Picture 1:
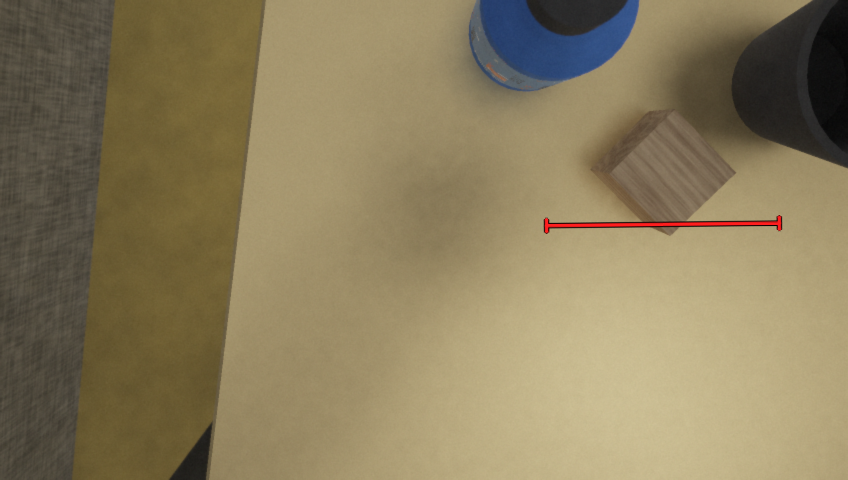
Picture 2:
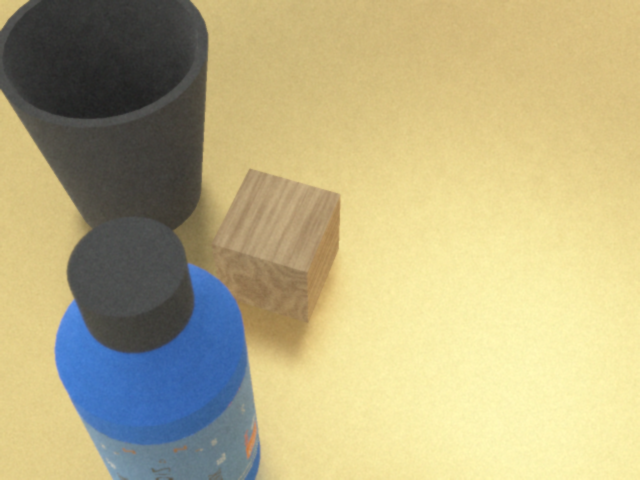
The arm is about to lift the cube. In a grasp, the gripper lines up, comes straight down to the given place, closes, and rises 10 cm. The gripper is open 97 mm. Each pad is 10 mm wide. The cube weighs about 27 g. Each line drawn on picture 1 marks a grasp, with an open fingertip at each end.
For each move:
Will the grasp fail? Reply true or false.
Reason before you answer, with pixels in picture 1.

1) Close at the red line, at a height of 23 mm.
Open fingertips: [546, 225] and [779, 223]
Way in: clear.
The fingers overlap it by 12 mm from their tips.
They meet a corner or a slope.
That's too steep for friction to hold.
Answer: true
